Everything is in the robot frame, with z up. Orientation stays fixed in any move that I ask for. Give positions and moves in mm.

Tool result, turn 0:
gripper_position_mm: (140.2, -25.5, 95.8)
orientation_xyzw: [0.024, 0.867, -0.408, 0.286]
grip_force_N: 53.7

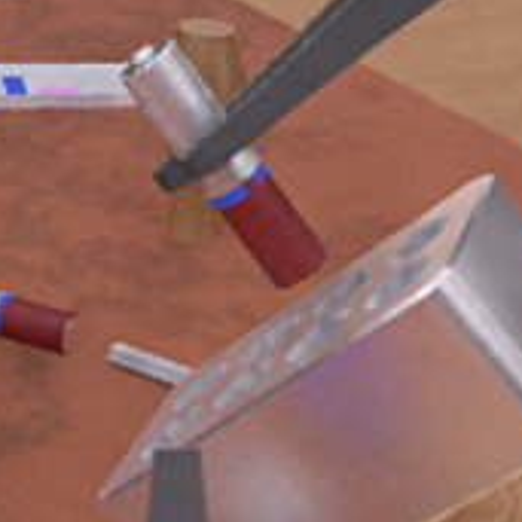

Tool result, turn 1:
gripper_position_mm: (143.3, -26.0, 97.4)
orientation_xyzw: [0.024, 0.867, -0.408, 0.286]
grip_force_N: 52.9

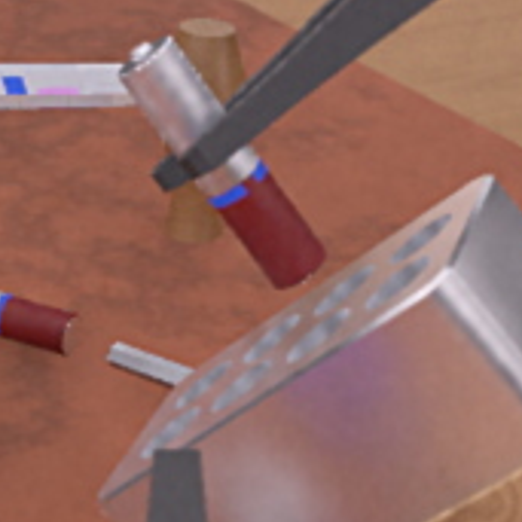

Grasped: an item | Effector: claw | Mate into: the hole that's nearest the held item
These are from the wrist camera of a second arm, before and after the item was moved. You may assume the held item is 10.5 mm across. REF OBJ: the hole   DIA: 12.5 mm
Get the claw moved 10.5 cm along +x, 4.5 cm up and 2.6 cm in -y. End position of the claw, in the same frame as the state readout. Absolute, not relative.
(248.3, -52.0, 142.4)
